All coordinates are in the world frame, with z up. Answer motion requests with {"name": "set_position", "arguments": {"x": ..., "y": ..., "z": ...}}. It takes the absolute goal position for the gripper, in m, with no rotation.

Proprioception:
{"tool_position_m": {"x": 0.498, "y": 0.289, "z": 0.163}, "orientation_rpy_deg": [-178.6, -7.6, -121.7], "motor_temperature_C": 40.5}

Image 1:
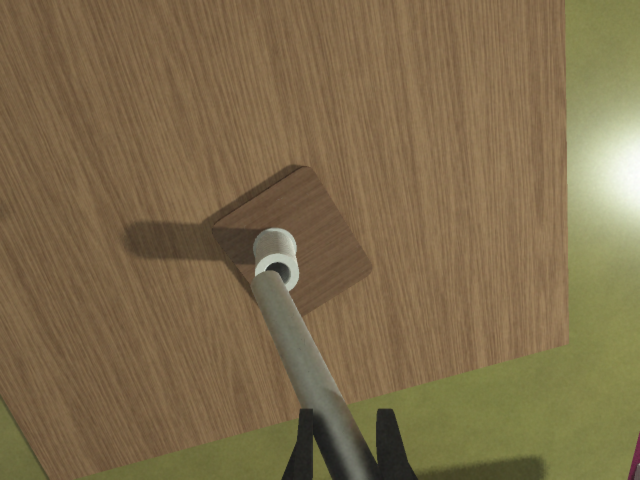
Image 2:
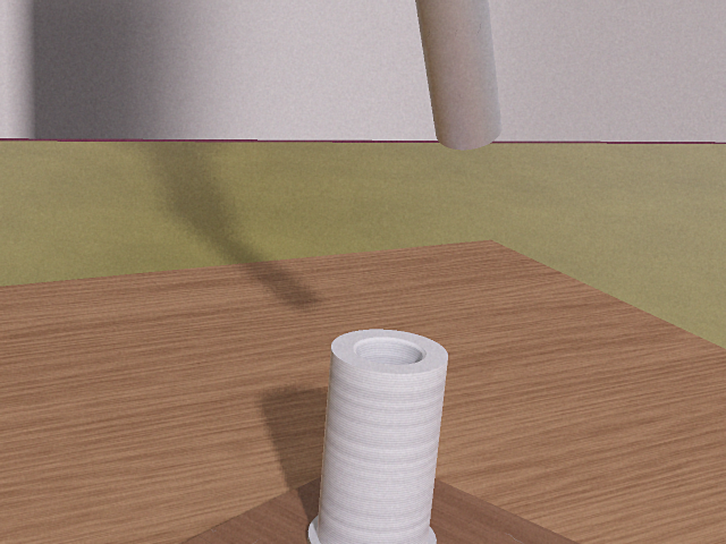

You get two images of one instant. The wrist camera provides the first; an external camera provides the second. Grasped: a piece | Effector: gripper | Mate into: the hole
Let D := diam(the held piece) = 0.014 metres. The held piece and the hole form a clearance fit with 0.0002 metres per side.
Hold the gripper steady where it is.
{"name": "set_position", "arguments": {"x": 0.498, "y": 0.289, "z": 0.163}}
